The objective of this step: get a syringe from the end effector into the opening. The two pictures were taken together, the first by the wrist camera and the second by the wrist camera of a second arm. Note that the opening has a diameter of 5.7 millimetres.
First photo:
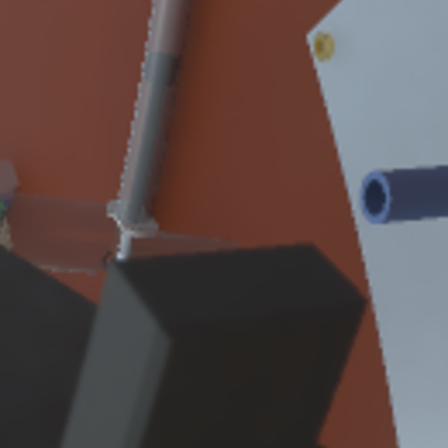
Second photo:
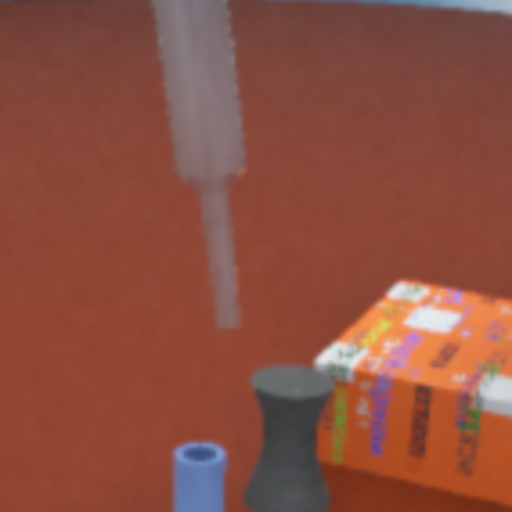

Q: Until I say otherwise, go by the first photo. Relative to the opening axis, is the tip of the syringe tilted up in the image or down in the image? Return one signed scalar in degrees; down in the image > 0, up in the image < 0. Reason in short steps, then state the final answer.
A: Tip at (232, 251)
30 mm back along its center line: (59, 234)
If it were straight, that would be at (55, 264)
The difference has a component of 30.4 px up in the image
At about 7.02 px/mm, that's 30.4 / 7.02 = 4.3 mm
Its back end leans asin(4.3 / 30) = 8° that way, so its tip points down in the image
Answer: 8

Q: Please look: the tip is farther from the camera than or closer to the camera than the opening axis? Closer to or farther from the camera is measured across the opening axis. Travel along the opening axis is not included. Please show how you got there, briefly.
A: The first photo: tip at (232, 251), opening at (374, 197)
The second photo: tip at (228, 325), opening at (199, 453)
Let g be the gap along the axis, d the offset away from the first photo's camera, and s the offset downward in the first photo
s ≈ 6.3 mm
In the first photo it looks 22.6 mm out along the axis: 0.79 g + 0.62 d - 0.01 s = 22.6
In the second photo it looks 19.6 mm out along the axis: 0.9 g - 0.41 d - 0.17 s = 19.6
Solving: g = 25.1 mm, d = 4.6 mm
Answer: Farther
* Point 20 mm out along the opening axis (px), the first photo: (273, 206)
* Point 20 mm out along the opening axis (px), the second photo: (201, 341)
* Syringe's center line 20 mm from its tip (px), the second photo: (214, 196)
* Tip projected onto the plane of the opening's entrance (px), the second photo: (225, 472)
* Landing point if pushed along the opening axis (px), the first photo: (360, 239)

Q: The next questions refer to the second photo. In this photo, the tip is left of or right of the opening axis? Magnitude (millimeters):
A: 4.2 mm right
